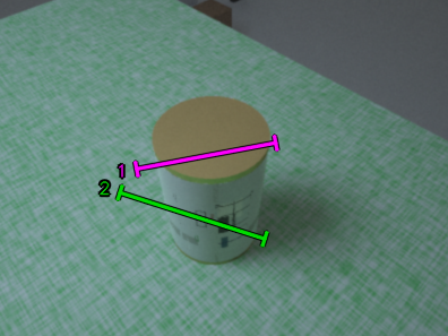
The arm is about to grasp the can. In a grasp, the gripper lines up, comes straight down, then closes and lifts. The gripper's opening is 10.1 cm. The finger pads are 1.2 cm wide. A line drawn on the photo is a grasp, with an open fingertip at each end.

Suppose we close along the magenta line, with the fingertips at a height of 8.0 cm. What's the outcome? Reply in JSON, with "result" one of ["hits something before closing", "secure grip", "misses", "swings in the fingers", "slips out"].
{"result": "secure grip"}
